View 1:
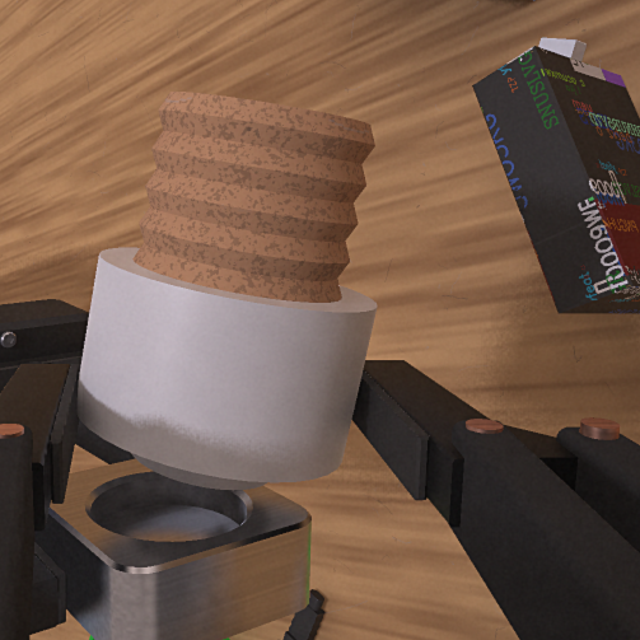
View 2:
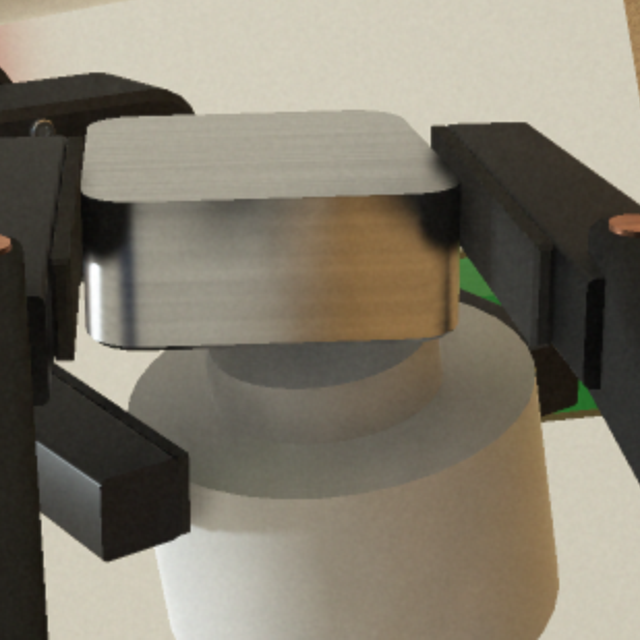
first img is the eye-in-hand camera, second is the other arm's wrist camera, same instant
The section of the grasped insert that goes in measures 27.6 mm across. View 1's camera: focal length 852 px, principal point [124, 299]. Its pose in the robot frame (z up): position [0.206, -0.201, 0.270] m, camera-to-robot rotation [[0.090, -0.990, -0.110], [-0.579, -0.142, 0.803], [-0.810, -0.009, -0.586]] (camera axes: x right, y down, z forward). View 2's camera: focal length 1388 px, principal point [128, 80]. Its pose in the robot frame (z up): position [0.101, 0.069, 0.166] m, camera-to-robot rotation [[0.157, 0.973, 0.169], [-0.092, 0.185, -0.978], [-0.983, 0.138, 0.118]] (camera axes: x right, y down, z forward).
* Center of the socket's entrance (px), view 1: [168, 502]
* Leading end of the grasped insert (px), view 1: [200, 458]
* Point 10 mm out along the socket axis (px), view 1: [168, 449]
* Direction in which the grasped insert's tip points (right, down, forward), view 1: [-0.17, 0.97, 0.19]
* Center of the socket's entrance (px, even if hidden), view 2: [255, 279]
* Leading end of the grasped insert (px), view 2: [318, 332]
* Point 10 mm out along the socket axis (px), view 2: [256, 359]
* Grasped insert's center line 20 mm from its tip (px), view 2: [341, 478]
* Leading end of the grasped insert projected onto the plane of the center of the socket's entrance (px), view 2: [317, 278]
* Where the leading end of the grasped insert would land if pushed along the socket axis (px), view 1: [200, 493]
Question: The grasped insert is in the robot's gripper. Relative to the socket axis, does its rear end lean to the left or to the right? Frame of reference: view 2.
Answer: Right
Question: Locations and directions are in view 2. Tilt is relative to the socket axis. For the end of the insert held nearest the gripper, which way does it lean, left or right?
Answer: right
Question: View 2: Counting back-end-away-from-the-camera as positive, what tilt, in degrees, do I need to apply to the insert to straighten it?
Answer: -6 degrees
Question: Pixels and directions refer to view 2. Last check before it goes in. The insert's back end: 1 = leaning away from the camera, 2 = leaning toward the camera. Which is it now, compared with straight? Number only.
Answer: 1
